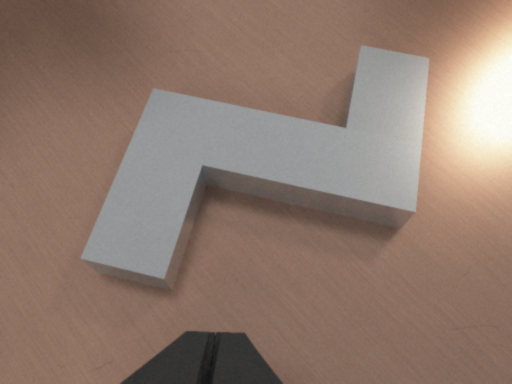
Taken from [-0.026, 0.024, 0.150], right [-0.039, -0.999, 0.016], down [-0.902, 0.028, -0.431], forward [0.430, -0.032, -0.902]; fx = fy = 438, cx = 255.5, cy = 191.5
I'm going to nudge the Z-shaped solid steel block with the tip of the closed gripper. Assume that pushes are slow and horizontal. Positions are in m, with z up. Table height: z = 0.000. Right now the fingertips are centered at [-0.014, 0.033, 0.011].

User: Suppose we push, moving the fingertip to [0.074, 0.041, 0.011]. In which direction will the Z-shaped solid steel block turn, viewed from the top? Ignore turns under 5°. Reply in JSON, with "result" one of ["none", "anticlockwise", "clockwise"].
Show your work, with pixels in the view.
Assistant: The push goes from [215, 355] to [195, 113].
In the view, it goes mostly up.
The center of mass is at [274, 157]. Projected to the push's height, it's at [275, 152].
The push's line passes left of the center of mass.
Pushing up, left of the center of mass, turns it clockwise.
Answer: {"result": "clockwise"}

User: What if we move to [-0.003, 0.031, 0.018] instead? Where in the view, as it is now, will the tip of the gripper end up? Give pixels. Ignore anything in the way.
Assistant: [220, 316]

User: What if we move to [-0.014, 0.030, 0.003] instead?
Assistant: [226, 357]

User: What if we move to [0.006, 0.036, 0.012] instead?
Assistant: [206, 290]
